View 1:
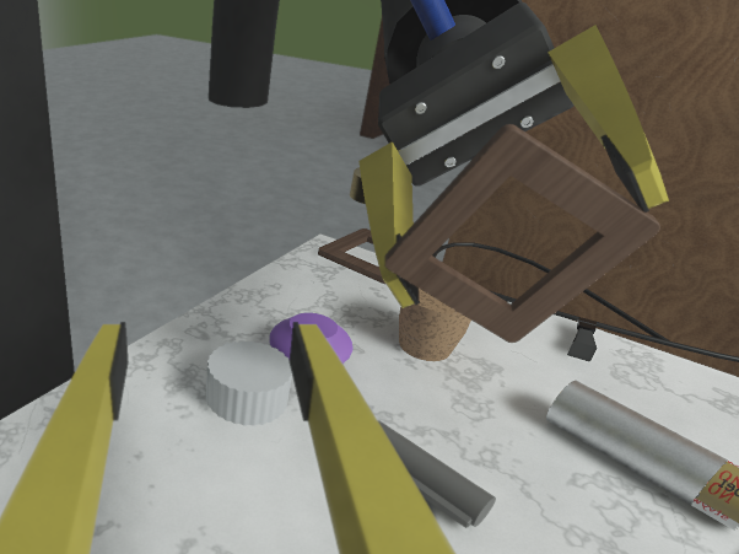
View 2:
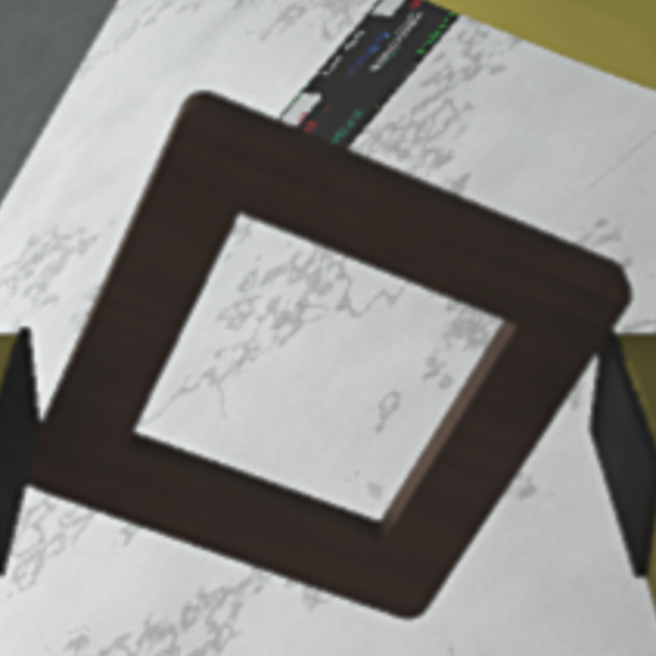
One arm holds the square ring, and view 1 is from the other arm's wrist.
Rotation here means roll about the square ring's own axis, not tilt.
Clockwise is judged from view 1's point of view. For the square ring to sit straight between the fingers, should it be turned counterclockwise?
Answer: No

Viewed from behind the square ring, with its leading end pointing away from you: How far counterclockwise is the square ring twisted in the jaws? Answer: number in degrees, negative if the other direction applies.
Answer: -25

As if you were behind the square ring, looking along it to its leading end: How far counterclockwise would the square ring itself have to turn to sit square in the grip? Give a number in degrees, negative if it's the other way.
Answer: 25
